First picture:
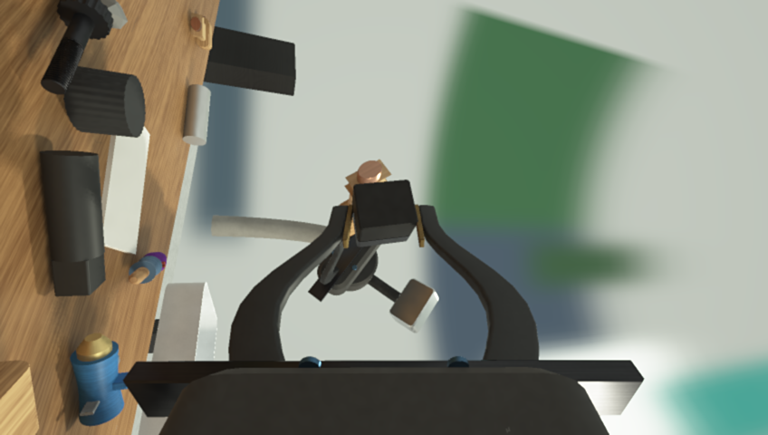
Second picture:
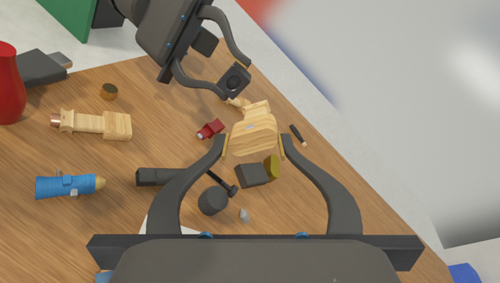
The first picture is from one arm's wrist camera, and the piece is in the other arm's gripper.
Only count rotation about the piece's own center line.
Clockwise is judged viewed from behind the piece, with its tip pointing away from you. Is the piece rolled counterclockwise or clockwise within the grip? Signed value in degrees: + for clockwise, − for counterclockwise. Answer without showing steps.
-19
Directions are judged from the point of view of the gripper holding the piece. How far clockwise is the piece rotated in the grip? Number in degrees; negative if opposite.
-19
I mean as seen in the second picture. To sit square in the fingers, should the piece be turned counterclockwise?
No
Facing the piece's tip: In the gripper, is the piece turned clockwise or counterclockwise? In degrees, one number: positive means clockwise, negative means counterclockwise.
19
